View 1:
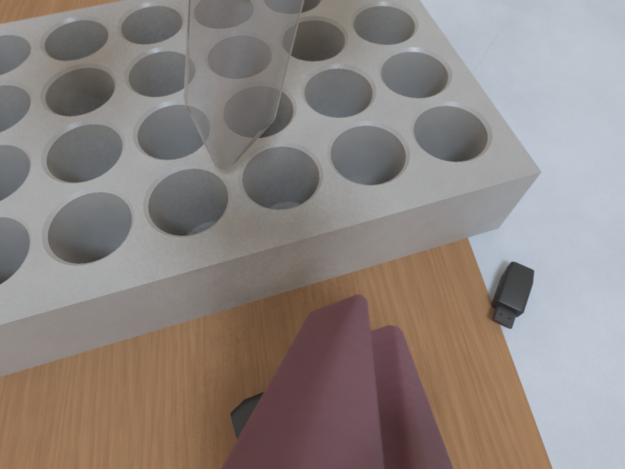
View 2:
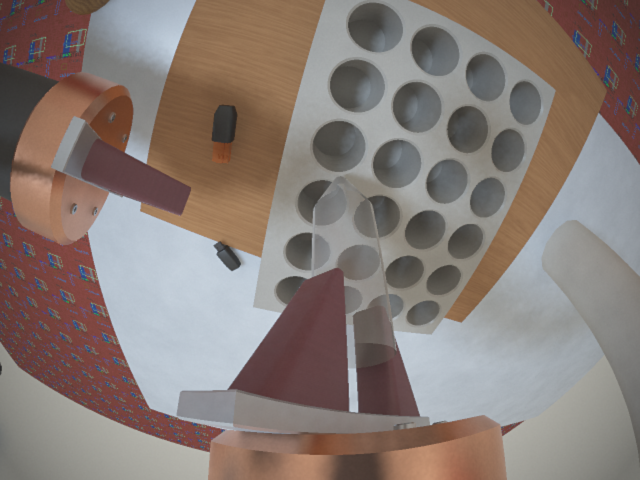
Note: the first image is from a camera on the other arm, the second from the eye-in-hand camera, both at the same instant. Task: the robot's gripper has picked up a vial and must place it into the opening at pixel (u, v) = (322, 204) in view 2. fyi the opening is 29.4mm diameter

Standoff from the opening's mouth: 9.6 mm
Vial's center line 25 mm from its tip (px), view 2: (343, 213)
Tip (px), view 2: (340, 181)
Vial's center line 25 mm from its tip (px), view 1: (231, 104)
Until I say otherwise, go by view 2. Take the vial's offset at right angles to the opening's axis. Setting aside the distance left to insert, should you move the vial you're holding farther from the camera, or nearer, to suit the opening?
Farther
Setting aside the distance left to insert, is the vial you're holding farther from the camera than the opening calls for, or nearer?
Nearer
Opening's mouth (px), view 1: (280, 174)
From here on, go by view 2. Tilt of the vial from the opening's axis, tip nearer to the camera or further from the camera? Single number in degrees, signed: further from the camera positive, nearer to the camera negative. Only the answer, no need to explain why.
-17.9
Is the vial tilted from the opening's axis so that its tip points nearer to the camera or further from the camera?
Nearer
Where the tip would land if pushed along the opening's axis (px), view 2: (338, 176)
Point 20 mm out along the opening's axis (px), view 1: (276, 138)
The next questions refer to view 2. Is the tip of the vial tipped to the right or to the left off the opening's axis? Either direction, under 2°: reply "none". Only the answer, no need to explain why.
Right
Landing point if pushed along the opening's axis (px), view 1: (228, 178)
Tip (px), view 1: (223, 162)
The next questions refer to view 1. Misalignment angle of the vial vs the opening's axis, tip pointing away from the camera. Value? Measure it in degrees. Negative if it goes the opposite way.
-5.1
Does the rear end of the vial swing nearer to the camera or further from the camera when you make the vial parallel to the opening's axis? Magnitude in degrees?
Nearer, 5.1°
